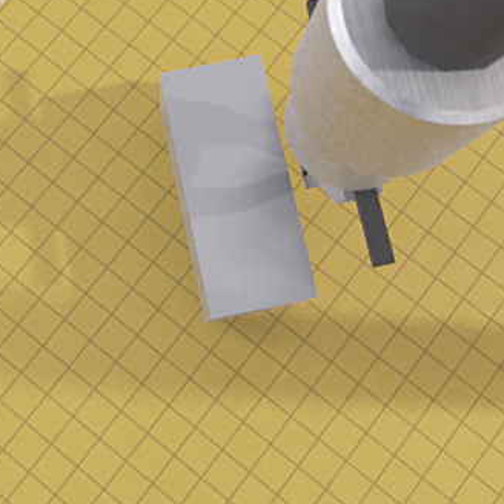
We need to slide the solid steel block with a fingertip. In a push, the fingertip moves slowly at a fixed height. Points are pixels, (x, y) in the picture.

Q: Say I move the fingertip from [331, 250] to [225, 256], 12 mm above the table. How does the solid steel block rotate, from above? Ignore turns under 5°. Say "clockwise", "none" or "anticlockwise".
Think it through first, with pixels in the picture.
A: In the picture, it goes mostly left.
The center of mass is at [231, 193]. Projected to the push's height, it's at [229, 199].
The push's line passes below the center of mass.
Pushing left, below the center of mass, turns it clockwise.
Answer: clockwise
